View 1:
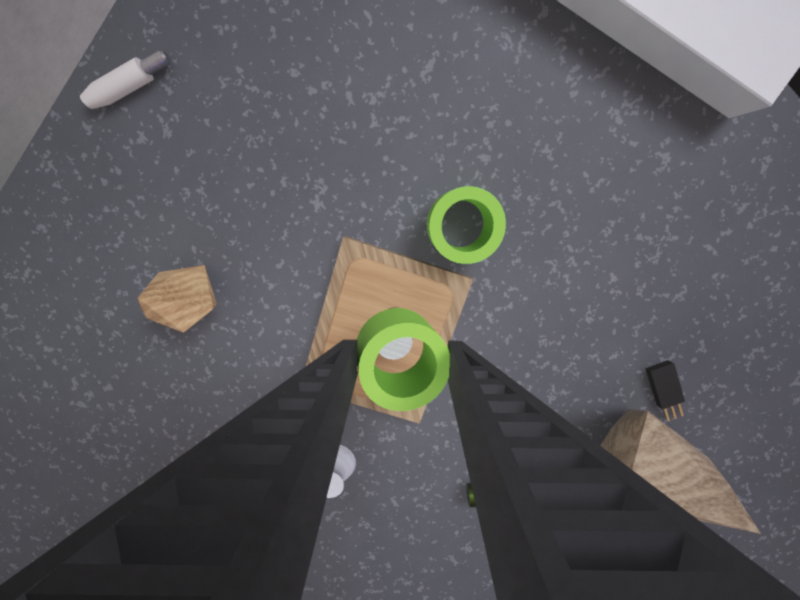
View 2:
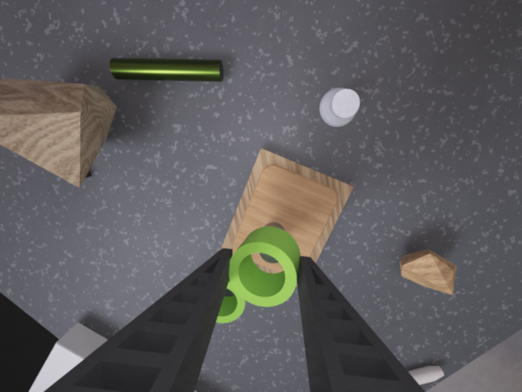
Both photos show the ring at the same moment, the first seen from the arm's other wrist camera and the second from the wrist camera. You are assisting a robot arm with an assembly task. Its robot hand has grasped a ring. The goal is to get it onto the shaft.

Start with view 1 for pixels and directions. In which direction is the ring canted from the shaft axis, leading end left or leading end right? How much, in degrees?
Left, 10.1 degrees
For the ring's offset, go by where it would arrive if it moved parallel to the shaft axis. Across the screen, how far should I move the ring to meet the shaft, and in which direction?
1.1 mm to the left
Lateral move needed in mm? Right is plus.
-1.1 mm
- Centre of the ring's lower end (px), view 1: [395, 346]
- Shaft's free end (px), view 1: [393, 341]
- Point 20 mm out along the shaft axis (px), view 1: [391, 361]
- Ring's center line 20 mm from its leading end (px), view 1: [405, 367]
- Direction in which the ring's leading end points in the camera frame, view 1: [-0.17, -0.20, 0.96]
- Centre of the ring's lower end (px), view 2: [270, 254]
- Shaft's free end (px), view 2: [273, 250]
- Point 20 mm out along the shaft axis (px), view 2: [272, 269]
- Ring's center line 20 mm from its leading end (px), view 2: [261, 274]
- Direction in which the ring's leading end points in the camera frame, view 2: [0.23, -0.20, 0.95]
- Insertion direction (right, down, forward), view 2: [0.05, -0.21, 0.98]
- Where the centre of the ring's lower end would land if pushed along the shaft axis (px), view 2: [271, 250]
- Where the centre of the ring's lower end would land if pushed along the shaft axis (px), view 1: [396, 342]
